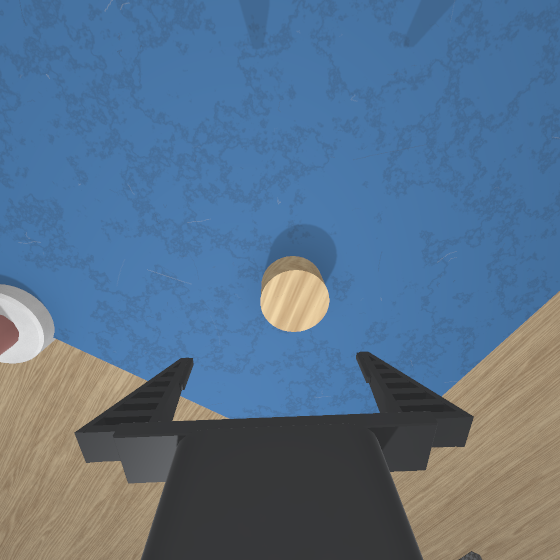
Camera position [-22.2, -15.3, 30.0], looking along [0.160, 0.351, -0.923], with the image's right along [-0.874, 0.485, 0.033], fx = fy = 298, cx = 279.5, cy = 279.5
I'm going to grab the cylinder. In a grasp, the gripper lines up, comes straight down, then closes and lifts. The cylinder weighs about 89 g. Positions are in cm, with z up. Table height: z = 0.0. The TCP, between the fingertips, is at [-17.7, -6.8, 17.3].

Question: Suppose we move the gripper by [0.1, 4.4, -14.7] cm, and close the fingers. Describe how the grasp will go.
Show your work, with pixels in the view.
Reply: Open fingertips: [252, 300] and [333, 298]
Their height above the table: 2.6 cm
Way in: clear.
The fingers overlap it by 1.6 cm from their tips.
Width at the pads: 6.6 cm
Once gripped, the pads press on it about 5° from head-on.
Weight: about 89 g
Center of mass: [293, 293], 0.5 cm horizontally from the middle of where it's gripped
The pads can hold that.
Answer: It's held firmly, and lifts cleanly.

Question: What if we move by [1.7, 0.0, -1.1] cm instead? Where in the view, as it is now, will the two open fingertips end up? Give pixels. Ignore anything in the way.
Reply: [173, 360] and [323, 355]

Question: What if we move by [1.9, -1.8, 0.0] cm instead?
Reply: [140, 351] and [307, 345]

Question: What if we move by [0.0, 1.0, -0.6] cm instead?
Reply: [206, 365] and [359, 360]

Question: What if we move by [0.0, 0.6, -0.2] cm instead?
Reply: [200, 366] and [359, 360]
